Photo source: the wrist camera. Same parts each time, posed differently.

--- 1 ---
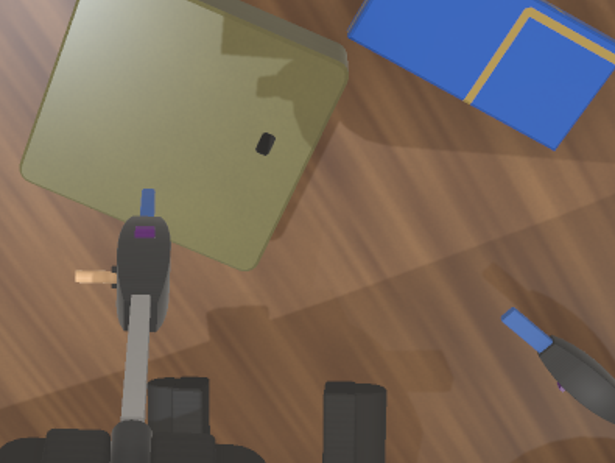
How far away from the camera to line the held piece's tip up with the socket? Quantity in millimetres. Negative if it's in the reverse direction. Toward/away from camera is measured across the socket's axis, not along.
2.6
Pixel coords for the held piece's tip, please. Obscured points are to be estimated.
(148, 199)
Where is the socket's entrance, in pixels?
(265, 144)
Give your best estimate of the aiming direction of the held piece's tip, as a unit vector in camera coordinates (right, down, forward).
[0.03, -0.50, 0.87]
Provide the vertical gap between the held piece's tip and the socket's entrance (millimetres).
55.1 mm

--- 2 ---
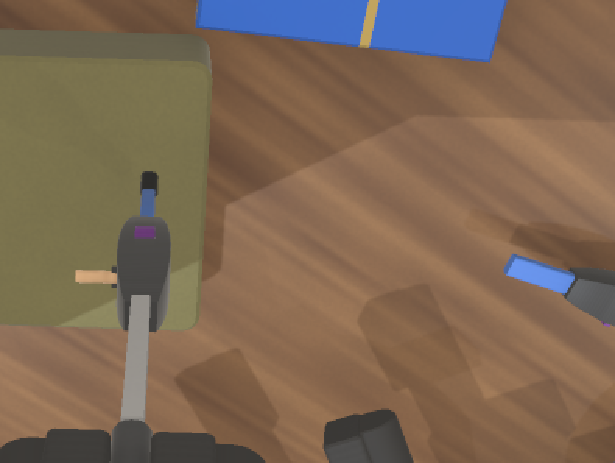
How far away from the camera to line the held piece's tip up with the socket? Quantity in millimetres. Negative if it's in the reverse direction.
0.0
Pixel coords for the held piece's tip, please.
(148, 199)
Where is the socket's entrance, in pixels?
(149, 184)
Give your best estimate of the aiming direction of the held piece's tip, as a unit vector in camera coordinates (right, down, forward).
[0.03, -0.50, 0.87]
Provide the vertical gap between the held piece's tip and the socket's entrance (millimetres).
6.5 mm

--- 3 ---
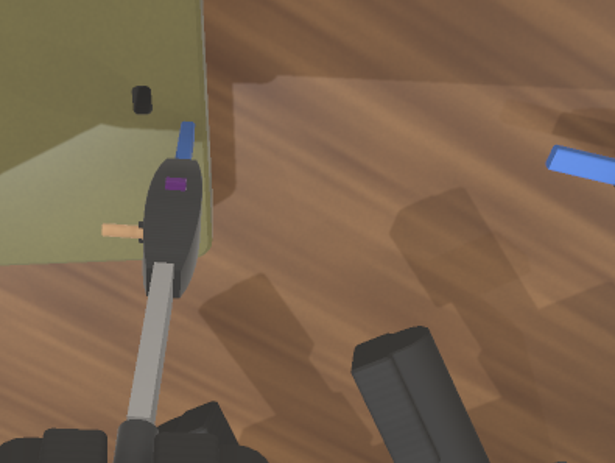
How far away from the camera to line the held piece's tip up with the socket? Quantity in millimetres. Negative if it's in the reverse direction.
-4.6
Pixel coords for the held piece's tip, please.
(187, 131)
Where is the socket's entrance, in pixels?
(142, 100)
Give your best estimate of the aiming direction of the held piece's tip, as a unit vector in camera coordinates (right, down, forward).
[0.11, -0.63, 0.76]
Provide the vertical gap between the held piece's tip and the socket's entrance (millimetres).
0.4 mm

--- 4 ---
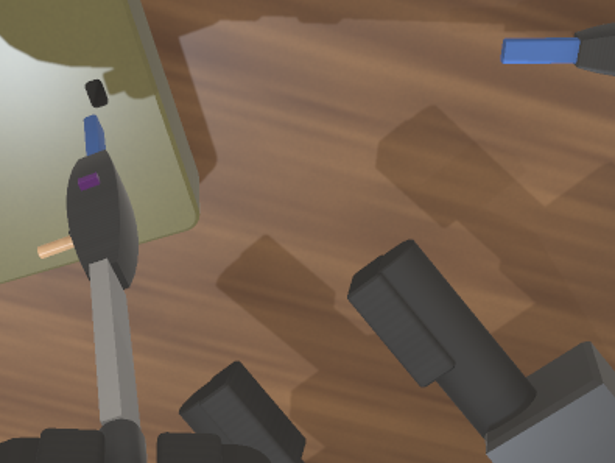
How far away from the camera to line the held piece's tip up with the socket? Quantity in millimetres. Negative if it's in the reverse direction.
-1.2
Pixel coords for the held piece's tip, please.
(93, 125)
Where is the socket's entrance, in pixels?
(96, 93)
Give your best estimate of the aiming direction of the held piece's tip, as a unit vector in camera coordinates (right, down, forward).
[-0.09, -0.65, 0.76]
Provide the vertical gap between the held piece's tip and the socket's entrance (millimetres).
12.2 mm

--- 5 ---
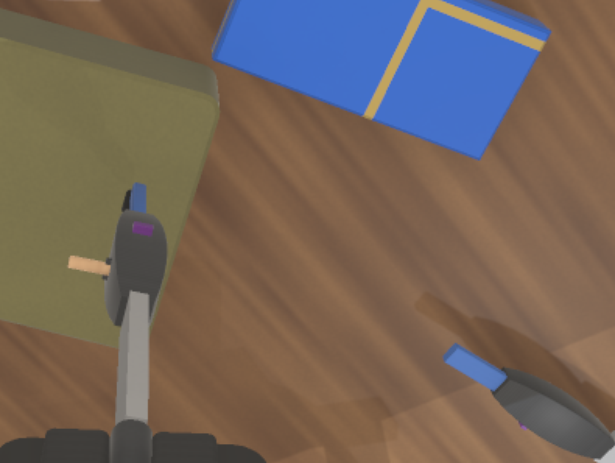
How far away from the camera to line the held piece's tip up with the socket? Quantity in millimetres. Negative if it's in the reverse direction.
3.4
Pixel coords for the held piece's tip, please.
(137, 193)
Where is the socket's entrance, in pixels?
(132, 202)
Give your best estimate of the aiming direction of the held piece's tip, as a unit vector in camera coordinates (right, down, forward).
[0.00, -0.51, 0.86]
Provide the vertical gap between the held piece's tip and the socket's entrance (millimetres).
3.6 mm

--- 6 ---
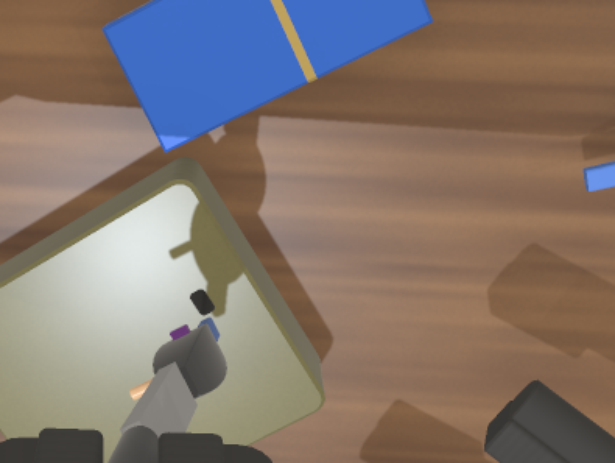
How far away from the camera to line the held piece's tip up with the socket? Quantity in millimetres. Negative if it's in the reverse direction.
-2.8
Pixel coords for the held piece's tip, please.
(210, 328)
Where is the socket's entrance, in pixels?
(202, 302)
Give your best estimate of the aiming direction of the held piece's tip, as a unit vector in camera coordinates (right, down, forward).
[0.17, -0.19, 0.97]
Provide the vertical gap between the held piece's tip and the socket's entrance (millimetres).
6.1 mm

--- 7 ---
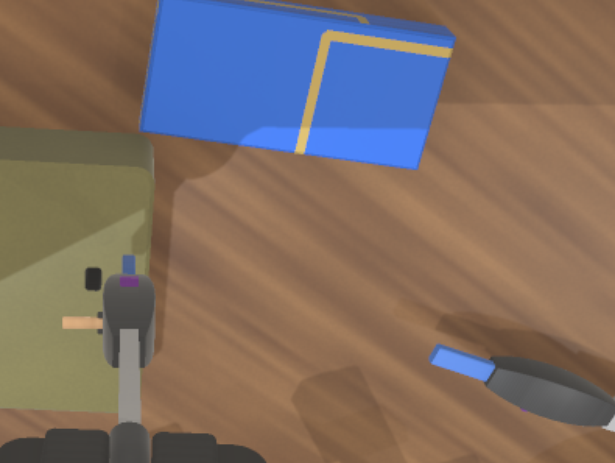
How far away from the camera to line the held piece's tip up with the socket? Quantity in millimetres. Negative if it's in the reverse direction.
6.3
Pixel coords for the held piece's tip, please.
(128, 265)
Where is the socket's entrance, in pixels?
(93, 279)
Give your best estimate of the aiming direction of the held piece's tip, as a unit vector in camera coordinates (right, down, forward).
[-0.02, -0.34, 0.94]
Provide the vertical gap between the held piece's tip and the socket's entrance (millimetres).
6.0 mm

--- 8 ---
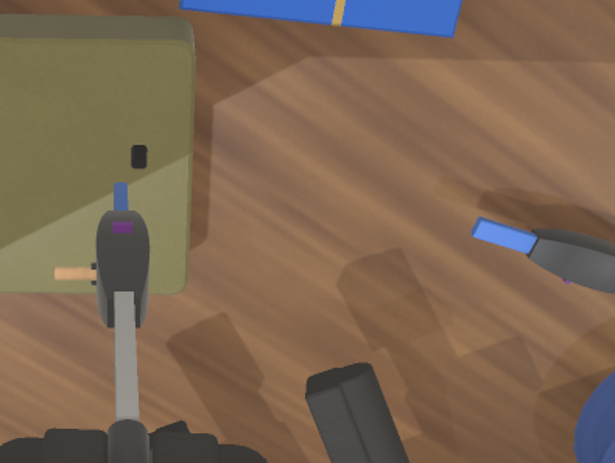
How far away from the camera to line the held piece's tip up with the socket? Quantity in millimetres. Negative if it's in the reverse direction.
2.0
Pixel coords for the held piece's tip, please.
(120, 192)
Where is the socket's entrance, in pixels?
(139, 157)
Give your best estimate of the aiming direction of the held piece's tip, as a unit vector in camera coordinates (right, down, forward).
[-0.03, -0.51, 0.86]
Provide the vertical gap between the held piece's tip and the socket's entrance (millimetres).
22.7 mm
